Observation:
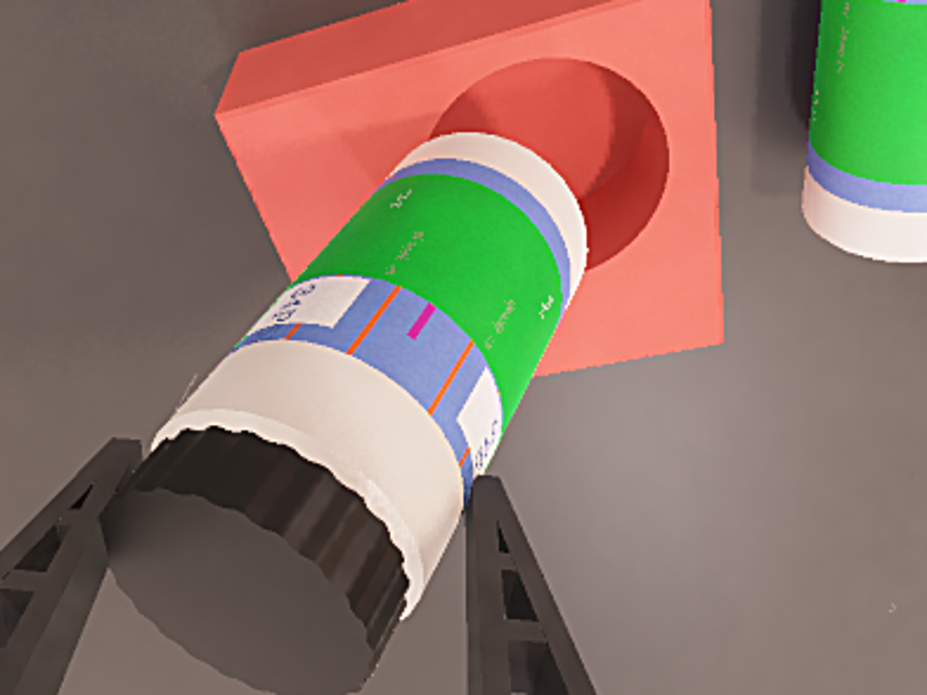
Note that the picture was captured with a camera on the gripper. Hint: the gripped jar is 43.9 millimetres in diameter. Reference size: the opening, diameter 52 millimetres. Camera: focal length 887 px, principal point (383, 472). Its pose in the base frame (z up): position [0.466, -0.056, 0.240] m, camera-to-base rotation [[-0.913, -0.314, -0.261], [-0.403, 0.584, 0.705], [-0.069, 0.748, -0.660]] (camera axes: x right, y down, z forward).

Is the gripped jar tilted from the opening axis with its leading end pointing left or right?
Right
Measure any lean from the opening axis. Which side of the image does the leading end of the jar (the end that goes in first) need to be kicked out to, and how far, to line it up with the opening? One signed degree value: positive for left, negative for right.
19°
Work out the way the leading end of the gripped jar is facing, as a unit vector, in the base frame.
[-0.33, -0.10, -0.94]
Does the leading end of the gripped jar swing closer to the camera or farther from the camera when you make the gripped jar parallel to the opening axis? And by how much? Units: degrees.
Closer, 6°
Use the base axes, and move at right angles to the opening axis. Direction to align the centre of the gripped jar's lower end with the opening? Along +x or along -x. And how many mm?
-x, 9.7 mm
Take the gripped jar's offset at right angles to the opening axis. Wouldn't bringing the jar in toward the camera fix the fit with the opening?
Yes
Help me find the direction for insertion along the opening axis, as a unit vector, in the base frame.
[0.00, 0.00, -1.00]
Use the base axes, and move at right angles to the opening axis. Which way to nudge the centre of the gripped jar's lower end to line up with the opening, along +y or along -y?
-y
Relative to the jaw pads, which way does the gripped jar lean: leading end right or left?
Right
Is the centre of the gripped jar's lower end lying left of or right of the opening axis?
Left
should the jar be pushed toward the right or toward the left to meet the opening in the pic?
toward the right
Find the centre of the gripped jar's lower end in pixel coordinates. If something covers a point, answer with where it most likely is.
(483, 233)
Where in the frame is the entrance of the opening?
(542, 181)
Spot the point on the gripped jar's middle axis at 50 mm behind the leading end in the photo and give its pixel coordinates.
(385, 377)
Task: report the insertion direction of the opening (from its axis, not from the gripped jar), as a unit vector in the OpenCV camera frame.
[0.07, -0.75, 0.66]
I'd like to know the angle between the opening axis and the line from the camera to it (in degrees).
31°
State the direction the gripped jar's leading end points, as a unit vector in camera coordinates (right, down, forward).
[0.40, -0.66, 0.63]
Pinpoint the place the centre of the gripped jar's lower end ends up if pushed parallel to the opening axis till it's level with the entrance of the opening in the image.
(483, 194)
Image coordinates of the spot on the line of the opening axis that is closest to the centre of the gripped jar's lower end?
(545, 220)
